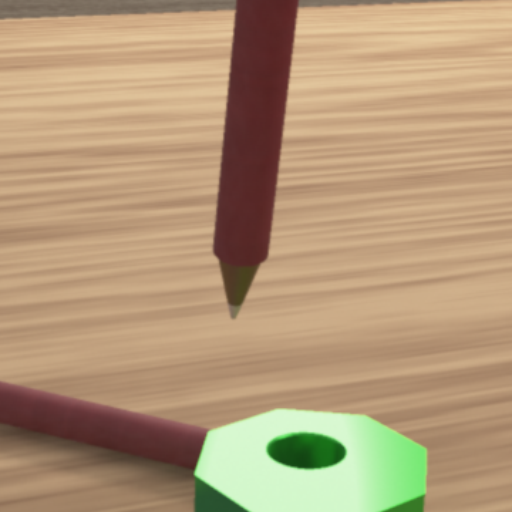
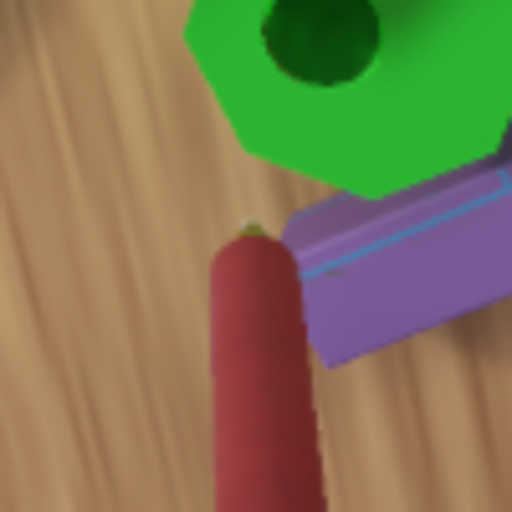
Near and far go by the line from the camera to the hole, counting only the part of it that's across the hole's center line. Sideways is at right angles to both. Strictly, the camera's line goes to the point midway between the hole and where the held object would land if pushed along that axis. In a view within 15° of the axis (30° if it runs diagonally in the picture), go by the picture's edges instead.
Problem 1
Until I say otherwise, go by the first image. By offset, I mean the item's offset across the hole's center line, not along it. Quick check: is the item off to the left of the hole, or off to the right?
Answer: It's off to the left.
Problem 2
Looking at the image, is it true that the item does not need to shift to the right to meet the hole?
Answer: No
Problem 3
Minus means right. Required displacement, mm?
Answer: -15.6 mm
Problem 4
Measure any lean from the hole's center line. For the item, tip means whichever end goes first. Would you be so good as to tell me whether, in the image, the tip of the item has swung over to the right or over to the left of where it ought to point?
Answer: It has swung 4° over to the left.
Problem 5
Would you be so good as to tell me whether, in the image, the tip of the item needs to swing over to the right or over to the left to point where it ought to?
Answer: It needs to swing 4° over to the right.
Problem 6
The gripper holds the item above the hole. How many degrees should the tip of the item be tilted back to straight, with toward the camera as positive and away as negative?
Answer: +13°
